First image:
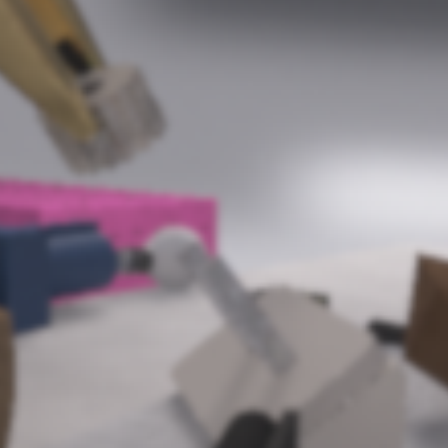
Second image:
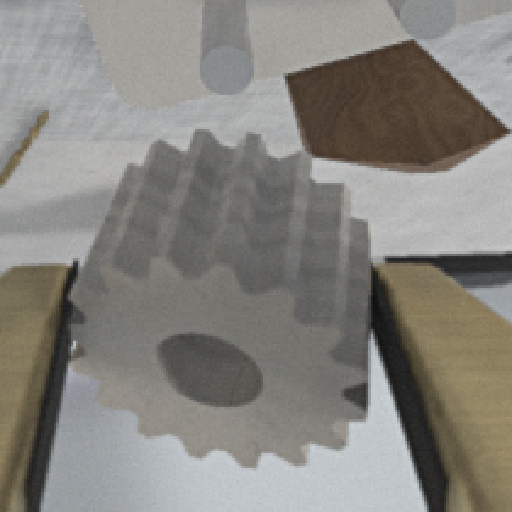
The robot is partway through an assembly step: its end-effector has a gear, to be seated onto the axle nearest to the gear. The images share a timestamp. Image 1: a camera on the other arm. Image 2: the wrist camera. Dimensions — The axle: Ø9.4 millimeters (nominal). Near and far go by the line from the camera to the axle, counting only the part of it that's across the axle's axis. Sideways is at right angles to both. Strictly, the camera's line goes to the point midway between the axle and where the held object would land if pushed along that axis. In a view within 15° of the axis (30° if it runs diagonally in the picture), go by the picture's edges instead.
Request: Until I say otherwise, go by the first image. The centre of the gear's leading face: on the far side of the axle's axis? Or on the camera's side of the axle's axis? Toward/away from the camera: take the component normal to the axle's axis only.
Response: far side
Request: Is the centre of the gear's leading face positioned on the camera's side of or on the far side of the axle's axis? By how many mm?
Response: 1 mm to the far side
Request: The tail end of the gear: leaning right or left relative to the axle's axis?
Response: right
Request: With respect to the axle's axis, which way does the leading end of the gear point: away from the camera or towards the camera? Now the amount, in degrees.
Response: 14° away
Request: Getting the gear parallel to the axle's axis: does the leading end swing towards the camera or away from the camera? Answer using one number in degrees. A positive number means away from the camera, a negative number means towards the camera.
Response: -14
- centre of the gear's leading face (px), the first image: (119, 145)
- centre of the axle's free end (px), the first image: (207, 263)
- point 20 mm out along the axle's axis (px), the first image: (165, 208)
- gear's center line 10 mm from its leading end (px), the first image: (100, 113)
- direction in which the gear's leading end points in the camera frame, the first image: [0.32, 0.72, 0.62]
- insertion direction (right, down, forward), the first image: [0.52, 0.74, 0.43]
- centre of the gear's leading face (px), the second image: (238, 231)
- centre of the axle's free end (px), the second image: (226, 71)
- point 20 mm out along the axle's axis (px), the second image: (228, 133)
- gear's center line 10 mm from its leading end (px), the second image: (222, 306)
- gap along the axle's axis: 41 mm
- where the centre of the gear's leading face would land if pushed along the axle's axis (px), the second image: (232, 71)
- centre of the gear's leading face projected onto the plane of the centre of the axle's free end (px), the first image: (208, 262)
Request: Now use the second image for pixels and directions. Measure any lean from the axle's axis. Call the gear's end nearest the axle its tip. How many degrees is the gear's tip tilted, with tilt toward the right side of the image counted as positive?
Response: 12°
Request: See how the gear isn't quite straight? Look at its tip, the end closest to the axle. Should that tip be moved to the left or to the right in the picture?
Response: Left
